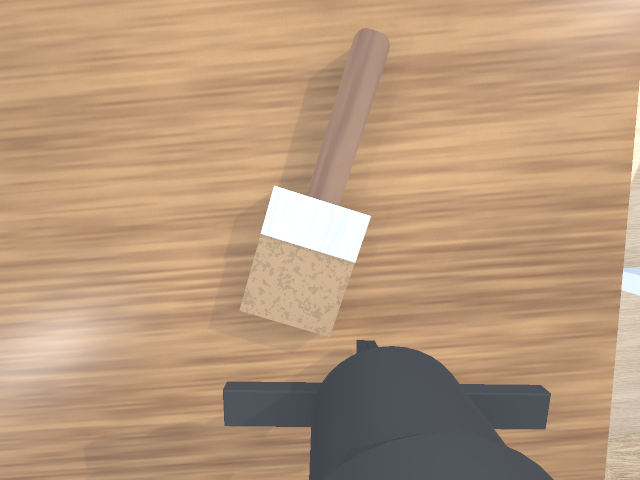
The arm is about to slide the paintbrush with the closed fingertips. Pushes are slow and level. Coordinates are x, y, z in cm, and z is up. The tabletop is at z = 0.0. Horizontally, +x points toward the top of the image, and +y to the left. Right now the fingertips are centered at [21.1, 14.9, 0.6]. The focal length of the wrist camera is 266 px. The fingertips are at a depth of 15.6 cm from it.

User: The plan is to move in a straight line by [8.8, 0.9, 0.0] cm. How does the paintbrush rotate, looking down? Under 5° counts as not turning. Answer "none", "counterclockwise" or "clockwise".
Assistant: counterclockwise

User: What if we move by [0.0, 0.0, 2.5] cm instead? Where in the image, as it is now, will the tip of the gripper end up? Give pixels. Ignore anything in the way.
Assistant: [373, 371]

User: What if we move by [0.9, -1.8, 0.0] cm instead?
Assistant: [397, 329]

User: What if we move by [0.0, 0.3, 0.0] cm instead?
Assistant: [359, 344]
